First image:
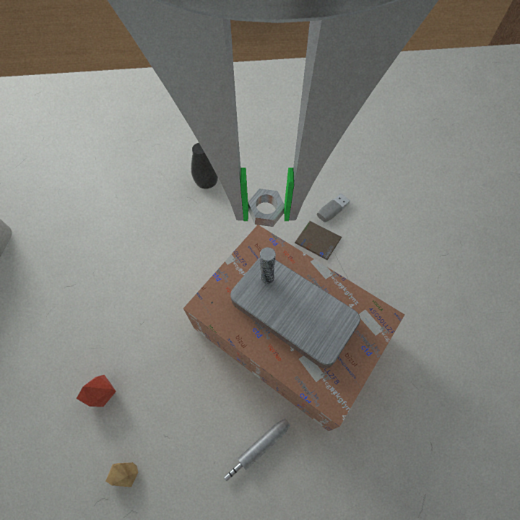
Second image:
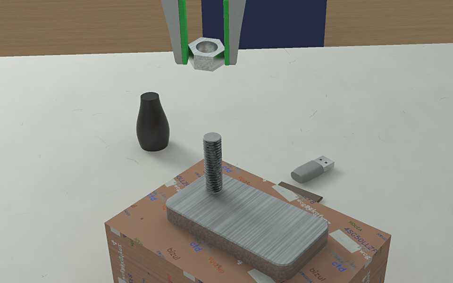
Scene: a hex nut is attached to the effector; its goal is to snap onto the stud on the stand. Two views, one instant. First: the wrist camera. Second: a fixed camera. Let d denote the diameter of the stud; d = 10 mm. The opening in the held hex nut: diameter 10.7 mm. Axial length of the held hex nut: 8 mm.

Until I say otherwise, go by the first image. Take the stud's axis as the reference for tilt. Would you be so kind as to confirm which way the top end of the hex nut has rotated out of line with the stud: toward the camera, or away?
Toward
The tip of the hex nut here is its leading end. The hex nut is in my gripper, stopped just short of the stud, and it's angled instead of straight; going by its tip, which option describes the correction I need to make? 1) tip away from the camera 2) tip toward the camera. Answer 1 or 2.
2
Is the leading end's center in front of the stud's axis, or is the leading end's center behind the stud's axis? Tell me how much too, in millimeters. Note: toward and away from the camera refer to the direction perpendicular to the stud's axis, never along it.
Behind, 0.8 mm
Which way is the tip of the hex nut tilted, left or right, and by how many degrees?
Left, 3.5 degrees
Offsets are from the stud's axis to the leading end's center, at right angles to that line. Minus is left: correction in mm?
1.3 mm
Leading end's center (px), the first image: (265, 211)
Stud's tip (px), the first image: (267, 253)
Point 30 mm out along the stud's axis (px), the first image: (268, 226)
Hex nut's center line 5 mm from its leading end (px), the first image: (266, 207)
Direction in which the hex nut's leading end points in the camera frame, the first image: [-0.05, 0.32, 0.94]
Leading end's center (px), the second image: (206, 61)
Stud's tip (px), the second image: (212, 136)
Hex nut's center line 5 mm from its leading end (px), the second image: (206, 53)
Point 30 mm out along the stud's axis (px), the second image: (210, 85)
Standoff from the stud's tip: 42.3 mm
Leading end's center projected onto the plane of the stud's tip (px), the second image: (209, 135)
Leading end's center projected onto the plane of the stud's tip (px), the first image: (265, 252)
